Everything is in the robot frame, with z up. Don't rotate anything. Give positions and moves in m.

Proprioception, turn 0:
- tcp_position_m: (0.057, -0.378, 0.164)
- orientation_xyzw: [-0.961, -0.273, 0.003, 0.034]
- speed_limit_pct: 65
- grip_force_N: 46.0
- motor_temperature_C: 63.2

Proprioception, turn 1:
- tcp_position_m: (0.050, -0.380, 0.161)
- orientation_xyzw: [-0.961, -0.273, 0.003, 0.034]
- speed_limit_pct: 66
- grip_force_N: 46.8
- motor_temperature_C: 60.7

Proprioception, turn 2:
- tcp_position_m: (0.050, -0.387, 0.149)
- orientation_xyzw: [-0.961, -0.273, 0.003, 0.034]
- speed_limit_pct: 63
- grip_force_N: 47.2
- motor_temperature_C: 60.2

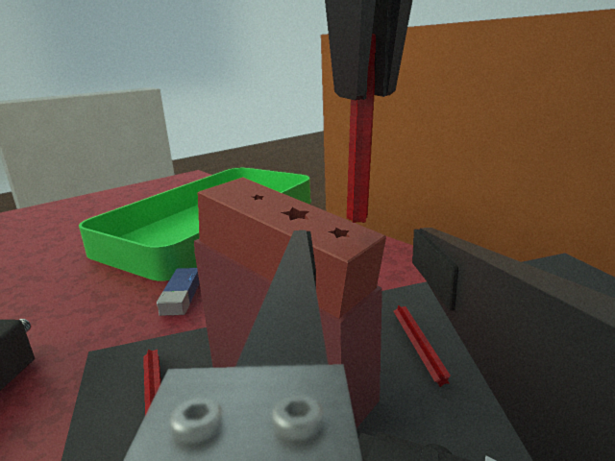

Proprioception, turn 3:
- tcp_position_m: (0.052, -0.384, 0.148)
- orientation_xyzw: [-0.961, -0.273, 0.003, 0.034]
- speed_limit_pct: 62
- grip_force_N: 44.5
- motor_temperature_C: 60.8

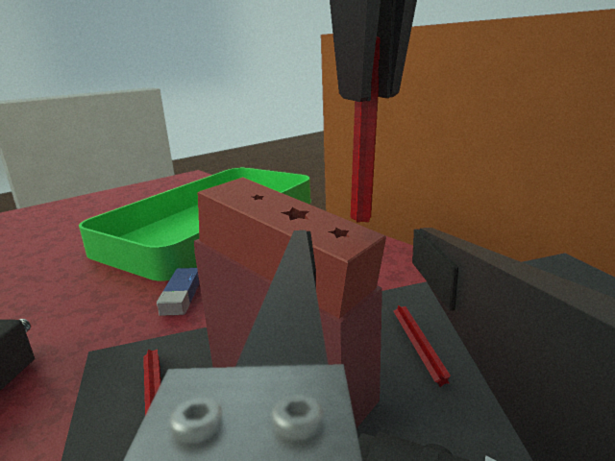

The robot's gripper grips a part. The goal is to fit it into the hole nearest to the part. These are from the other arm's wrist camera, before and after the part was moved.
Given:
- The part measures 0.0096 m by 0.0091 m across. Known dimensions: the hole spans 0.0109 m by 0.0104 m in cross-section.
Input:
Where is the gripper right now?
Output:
(0.052, -0.384, 0.148)
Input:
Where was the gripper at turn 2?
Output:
(0.050, -0.387, 0.149)
